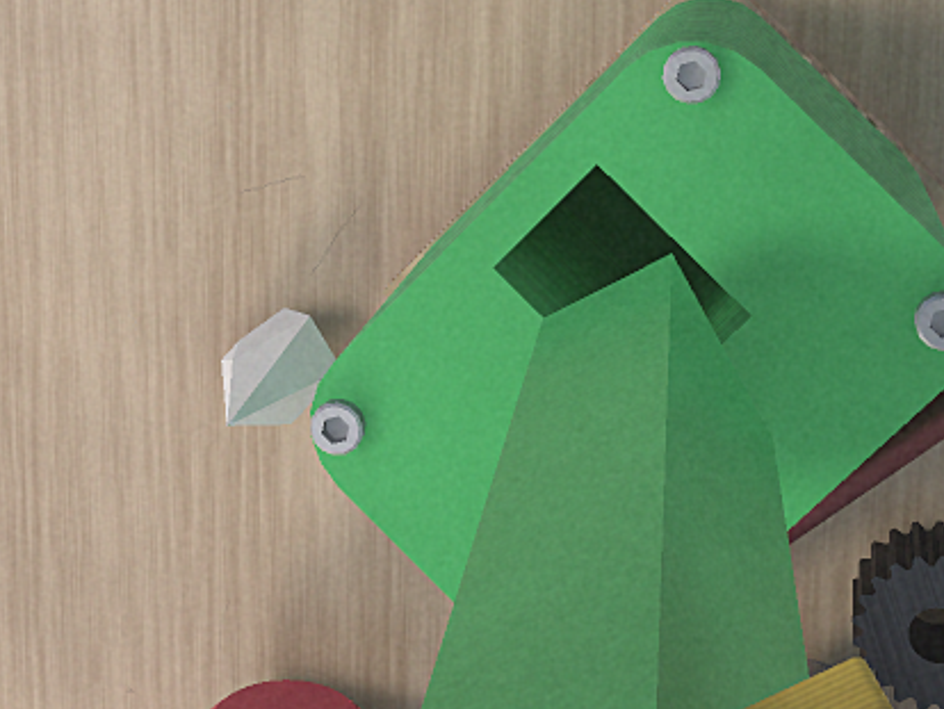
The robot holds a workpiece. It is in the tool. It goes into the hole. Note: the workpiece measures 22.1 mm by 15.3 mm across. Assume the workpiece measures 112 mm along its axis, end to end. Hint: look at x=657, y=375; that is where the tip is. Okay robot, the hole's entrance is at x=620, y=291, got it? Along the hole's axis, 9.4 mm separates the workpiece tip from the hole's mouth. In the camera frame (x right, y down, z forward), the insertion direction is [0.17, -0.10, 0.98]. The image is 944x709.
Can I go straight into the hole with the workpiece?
No. Swing the workpiece's back end 2° left, pivoting on its tip. Turn it 17° counterclockwise, as seen from its back end. Move the workpiece 6.0 mm left and 5.1 mm towards the camera. Then guide it straight in.
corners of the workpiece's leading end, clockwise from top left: x=556, y=320, x=668, y=263, x=759, y=431, x=647, y=486
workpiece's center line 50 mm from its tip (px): x=646, y=576
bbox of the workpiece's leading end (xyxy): [556, 263, 759, 486]
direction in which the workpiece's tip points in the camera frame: [0.12, -0.10, 0.99]
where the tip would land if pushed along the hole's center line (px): x=662, y=349
